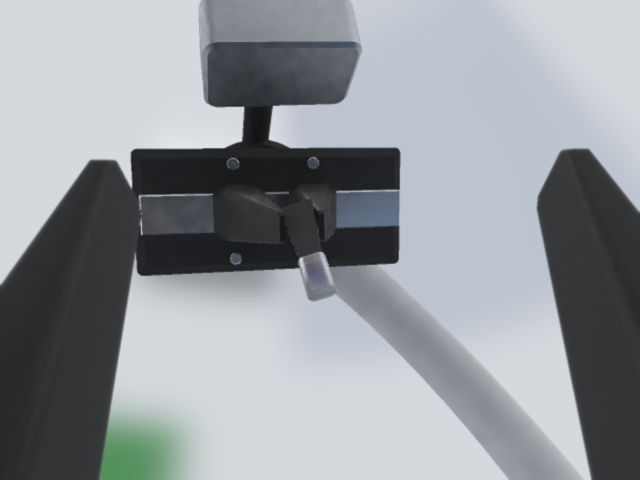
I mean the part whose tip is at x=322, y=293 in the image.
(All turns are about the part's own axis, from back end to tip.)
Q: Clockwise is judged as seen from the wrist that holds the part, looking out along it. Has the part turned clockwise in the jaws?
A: Yes
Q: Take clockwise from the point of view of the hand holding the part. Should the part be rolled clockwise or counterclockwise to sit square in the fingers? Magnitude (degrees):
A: Counterclockwise, 18.5°
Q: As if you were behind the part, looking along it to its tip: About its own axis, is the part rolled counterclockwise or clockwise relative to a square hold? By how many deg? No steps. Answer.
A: Clockwise, 18.5°
